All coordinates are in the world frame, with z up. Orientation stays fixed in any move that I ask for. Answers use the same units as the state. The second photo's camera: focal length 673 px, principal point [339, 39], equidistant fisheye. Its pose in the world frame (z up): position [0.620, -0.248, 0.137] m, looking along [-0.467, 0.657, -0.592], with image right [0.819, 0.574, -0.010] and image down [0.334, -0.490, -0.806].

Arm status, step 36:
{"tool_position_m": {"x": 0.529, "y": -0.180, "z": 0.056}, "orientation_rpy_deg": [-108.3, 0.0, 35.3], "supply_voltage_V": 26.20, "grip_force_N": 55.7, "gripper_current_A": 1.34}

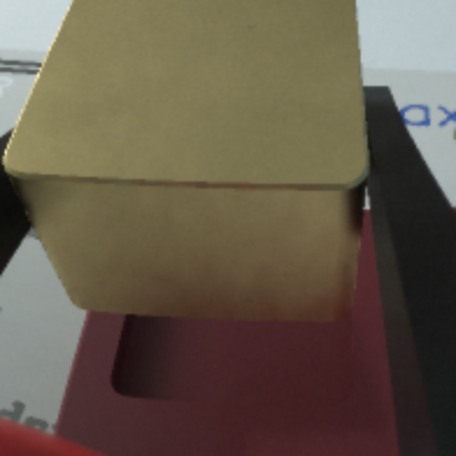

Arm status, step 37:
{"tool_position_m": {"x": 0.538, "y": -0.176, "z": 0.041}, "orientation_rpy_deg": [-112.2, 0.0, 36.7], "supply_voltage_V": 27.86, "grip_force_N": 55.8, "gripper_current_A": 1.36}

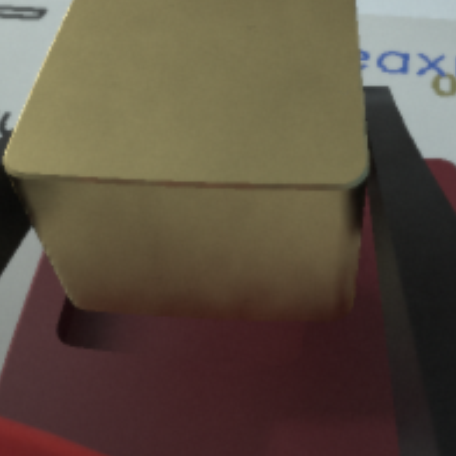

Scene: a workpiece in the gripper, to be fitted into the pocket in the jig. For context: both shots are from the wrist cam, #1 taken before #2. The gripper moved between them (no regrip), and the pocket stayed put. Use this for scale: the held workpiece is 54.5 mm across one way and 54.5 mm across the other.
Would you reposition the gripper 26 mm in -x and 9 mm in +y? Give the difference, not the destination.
{"x": -0.026, "y": 0.009, "z": 0.000}
